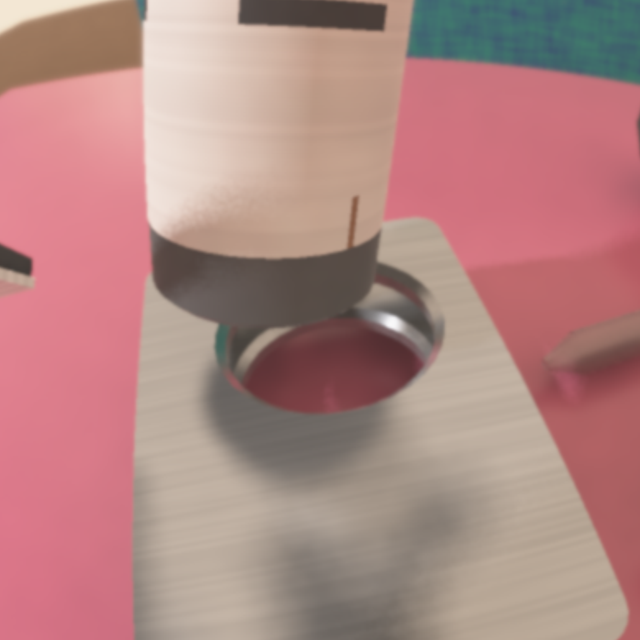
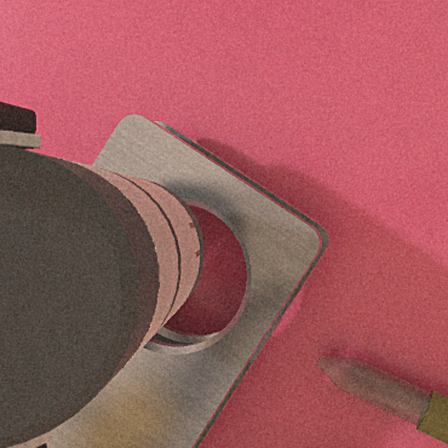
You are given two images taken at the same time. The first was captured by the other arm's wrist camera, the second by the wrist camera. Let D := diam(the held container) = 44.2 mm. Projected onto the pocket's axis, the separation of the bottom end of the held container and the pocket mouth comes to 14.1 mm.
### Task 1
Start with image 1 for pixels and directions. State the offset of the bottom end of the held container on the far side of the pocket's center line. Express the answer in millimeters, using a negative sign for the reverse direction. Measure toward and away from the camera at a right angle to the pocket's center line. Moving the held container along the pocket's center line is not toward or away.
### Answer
+2
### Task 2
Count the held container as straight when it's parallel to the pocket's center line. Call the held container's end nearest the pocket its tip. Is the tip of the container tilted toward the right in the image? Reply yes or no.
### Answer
no
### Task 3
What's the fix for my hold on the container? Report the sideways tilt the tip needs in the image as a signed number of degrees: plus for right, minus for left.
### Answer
12°
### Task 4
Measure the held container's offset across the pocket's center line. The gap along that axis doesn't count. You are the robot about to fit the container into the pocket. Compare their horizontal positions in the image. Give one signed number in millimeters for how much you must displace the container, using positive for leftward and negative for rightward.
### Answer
-11 mm
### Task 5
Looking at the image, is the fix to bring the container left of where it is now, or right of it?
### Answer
The fix is to bring it right.
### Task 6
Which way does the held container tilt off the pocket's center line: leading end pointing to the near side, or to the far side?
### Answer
near side
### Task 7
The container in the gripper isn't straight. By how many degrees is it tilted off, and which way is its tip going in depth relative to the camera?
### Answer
9°, tip toward the camera
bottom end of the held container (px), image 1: (263, 276)
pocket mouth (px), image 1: (328, 325)
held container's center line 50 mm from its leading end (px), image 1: (276, 21)
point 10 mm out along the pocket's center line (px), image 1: (323, 288)
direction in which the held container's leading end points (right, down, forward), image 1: [-0.10, 0.75, 0.65]
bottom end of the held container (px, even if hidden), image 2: (127, 252)
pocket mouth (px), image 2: (174, 275)
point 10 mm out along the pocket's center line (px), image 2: (160, 279)
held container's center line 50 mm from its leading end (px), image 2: (73, 268)
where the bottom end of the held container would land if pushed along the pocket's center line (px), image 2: (149, 249)
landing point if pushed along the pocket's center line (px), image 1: (274, 327)
